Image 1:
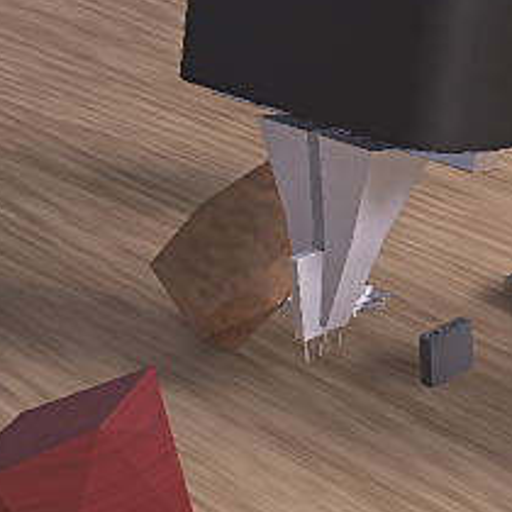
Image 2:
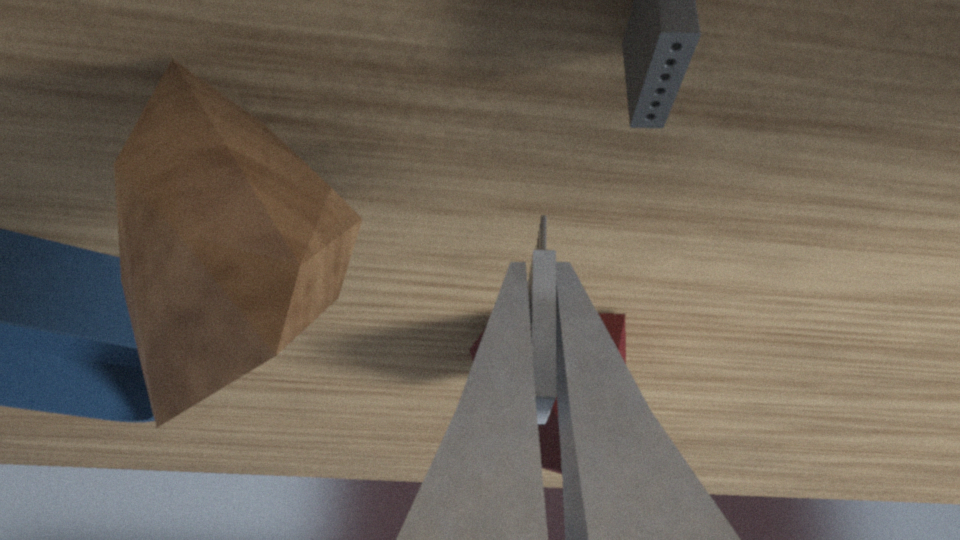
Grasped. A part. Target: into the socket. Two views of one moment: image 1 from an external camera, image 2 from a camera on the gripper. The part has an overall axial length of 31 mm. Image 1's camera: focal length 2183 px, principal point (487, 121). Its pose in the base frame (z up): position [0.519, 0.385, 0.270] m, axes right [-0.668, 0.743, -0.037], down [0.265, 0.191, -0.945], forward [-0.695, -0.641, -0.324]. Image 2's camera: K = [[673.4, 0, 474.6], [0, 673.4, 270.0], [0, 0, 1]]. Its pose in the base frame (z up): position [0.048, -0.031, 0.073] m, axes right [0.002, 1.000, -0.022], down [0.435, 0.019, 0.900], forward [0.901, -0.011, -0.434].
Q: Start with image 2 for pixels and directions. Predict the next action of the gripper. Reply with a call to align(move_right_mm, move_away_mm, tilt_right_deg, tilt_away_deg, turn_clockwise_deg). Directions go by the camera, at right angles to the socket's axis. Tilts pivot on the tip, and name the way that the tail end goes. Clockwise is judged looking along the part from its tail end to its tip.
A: align(18.7, -32.9, 2, 0, 0)
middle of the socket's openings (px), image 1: (445, 328)
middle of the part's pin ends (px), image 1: (323, 353)
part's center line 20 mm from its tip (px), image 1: (317, 286)
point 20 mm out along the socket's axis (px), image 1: (442, 263)
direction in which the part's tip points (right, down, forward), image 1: [0.06, 0.95, 0.31]
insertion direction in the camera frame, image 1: [0.04, 0.95, 0.32]
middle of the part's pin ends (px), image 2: (540, 235)
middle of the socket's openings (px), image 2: (662, 84)
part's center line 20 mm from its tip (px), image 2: (539, 345)
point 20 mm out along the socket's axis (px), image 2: (679, 224)
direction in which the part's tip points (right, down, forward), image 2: [0.05, -0.90, 0.43]
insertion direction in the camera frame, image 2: [0.02, -0.90, 0.43]
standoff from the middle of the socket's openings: 2.0 mm
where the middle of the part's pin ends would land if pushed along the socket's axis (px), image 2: (540, 225)
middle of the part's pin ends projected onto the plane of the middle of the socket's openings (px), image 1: (324, 360)

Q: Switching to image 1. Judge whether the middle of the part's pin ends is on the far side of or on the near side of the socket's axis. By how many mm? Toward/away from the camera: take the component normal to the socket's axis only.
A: 16.2 mm to the near side

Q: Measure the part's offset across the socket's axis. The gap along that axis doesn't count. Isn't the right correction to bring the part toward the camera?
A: No
